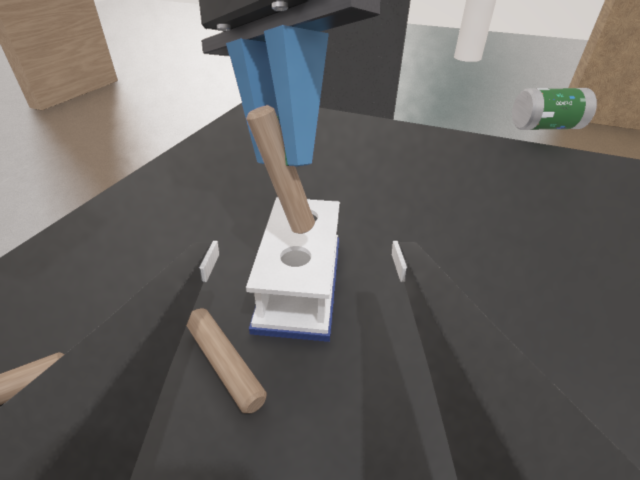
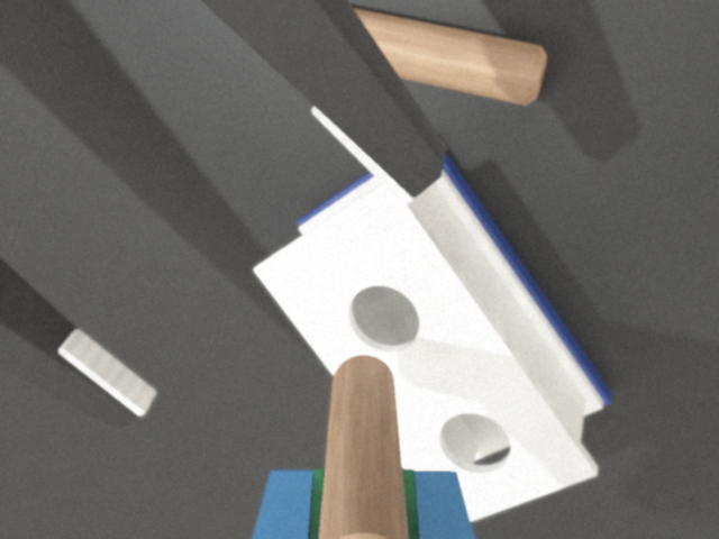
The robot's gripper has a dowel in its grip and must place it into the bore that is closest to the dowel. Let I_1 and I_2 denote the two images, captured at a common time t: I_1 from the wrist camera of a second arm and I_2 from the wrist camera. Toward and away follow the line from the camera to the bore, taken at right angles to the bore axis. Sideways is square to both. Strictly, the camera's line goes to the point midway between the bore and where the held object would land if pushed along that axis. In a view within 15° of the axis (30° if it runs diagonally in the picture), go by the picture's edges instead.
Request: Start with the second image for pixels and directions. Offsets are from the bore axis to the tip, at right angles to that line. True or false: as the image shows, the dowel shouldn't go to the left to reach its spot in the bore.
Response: False
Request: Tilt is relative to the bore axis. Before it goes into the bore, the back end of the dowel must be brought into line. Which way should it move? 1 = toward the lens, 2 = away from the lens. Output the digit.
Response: 2
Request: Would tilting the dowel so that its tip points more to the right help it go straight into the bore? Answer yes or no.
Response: yes
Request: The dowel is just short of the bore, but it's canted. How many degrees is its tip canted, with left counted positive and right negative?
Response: +12.5°
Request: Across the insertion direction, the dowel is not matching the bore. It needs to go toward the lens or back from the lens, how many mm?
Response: Toward the lens, 5.1 mm.
